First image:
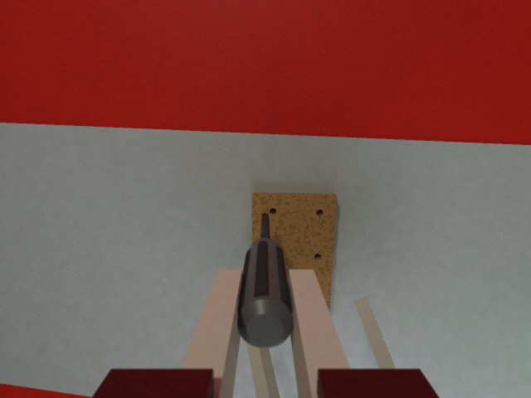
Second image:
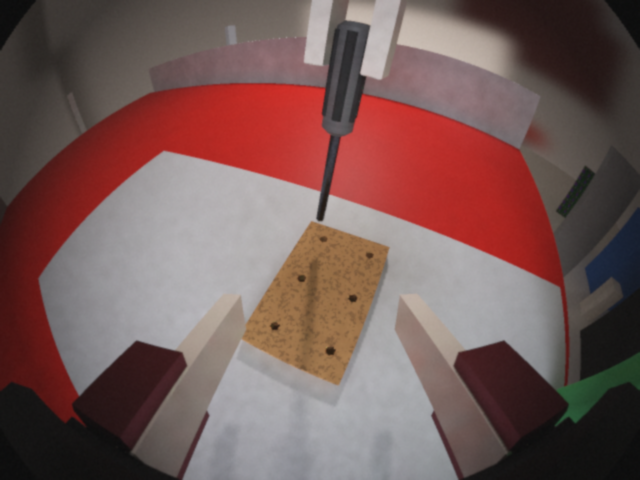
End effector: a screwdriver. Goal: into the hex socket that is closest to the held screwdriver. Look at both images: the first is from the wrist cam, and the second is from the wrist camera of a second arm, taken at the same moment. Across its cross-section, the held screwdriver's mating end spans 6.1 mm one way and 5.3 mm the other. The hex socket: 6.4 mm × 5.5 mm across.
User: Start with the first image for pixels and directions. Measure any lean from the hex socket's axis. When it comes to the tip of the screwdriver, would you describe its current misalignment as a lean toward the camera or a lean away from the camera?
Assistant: Away

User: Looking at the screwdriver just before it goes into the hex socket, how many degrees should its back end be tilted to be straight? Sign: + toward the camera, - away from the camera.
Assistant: -5°

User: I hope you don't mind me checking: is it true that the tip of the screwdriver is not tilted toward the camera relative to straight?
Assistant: Yes

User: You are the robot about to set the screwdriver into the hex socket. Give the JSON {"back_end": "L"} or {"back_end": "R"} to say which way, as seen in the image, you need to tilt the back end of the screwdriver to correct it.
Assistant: {"back_end": "L"}

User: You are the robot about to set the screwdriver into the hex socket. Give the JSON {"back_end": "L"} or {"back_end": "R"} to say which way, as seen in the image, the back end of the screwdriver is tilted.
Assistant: {"back_end": "R"}

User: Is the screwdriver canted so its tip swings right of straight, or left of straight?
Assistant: Left

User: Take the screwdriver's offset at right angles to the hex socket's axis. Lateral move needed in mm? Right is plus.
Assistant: 4.7 mm
